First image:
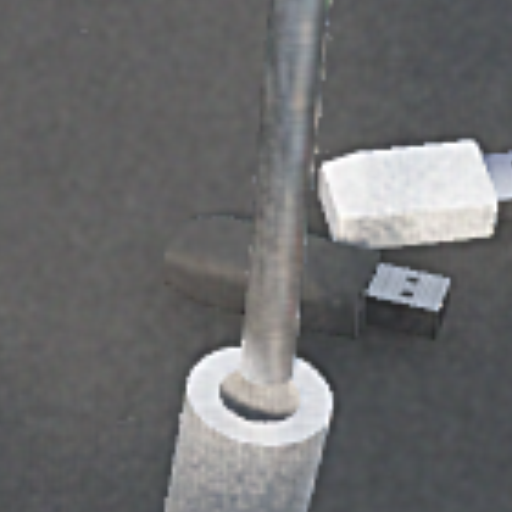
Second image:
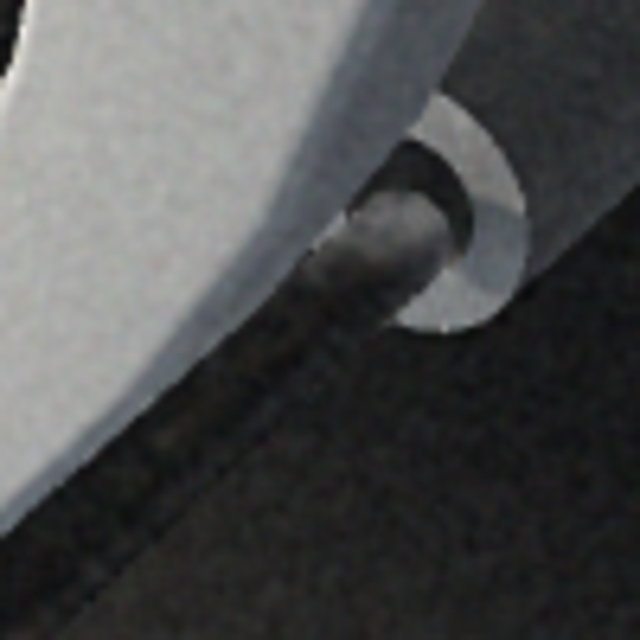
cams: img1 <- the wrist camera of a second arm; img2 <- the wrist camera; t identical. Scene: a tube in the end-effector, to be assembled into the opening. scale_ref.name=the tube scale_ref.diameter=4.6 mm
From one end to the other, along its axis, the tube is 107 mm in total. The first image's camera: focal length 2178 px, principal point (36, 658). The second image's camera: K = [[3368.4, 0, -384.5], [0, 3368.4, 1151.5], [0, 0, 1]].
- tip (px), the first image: (266, 370)
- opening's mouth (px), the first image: (259, 394)
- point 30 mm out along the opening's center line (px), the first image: (321, 102)
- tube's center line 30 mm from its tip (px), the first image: (295, 50)
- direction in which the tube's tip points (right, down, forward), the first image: [0.00, 0.74, 0.68]
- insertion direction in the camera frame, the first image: [-0.08, 0.66, 0.75]
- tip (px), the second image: (405, 237)
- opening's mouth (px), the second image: (405, 206)
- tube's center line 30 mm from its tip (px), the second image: (55, 558)
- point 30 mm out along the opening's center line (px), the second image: (1, 555)
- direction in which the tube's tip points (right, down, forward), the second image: [0.60, -0.58, 0.55]
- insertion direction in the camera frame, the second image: [0.67, -0.61, 0.43]
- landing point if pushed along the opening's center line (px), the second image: (427, 217)
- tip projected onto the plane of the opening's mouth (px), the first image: (263, 386)
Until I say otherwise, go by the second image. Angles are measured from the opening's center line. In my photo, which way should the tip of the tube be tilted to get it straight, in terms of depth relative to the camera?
Toward the camera
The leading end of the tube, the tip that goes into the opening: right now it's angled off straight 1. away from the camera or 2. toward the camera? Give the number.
1
